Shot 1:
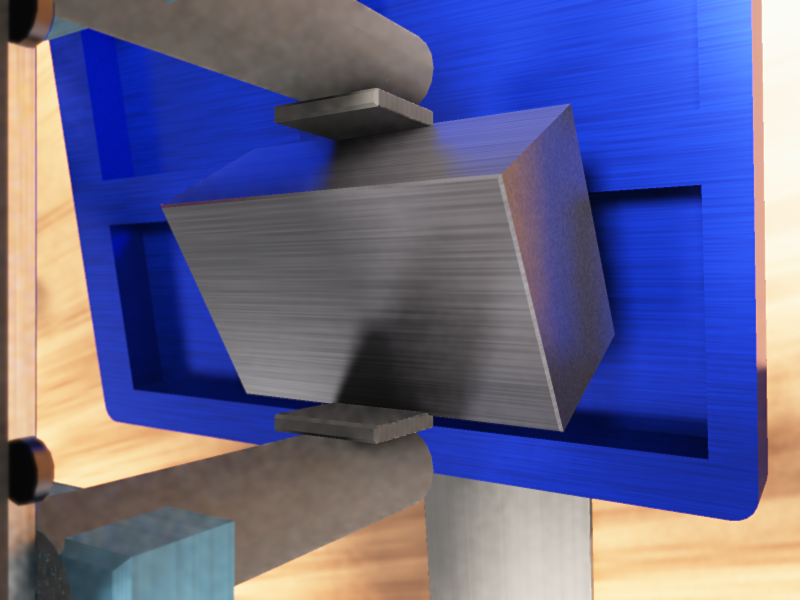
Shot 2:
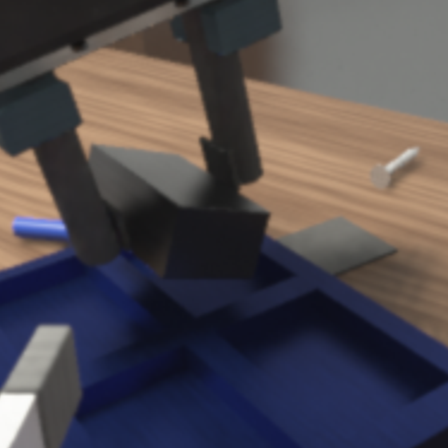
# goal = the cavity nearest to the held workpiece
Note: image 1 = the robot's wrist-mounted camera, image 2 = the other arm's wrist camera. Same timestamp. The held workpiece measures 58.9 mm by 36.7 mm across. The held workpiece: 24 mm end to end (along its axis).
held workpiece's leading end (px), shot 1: [422, 233]
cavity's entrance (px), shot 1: [510, 320]
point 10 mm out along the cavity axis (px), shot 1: [486, 332]
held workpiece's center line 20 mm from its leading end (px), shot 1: [359, 295]
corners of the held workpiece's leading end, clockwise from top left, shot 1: [255, 147], [571, 102], [615, 332], [322, 321]
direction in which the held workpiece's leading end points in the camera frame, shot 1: [0.50, -0.51, 0.70]
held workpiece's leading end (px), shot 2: [163, 243]
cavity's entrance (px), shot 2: [198, 259]
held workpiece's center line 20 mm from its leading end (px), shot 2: [176, 188]
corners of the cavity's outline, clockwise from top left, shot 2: [106, 244], [201, 212], [298, 275], [195, 317]
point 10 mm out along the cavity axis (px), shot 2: [196, 235]
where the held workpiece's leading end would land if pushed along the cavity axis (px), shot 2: [168, 282]
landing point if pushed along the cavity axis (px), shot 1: [466, 224]
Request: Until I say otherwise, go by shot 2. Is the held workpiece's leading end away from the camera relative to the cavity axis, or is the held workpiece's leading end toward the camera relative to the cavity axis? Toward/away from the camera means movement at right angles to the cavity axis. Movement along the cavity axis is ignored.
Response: toward
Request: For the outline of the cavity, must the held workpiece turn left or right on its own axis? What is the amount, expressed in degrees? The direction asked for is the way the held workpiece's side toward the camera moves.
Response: left, 1 degree
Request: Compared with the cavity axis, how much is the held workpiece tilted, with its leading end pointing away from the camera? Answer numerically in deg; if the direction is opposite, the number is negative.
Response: -9
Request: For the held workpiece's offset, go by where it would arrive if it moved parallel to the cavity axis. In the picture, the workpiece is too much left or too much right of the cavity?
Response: Too much left
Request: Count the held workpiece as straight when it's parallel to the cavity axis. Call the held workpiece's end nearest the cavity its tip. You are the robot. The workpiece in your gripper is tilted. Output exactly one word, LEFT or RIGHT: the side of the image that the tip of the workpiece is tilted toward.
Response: LEFT
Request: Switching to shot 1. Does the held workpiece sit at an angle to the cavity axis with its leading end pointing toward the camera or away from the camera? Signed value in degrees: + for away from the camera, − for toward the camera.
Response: -8
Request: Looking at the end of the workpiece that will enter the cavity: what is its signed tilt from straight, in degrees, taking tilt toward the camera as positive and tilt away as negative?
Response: 8°
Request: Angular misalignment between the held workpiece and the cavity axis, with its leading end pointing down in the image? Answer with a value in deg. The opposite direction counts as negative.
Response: -19
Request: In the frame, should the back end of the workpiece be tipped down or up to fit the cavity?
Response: up
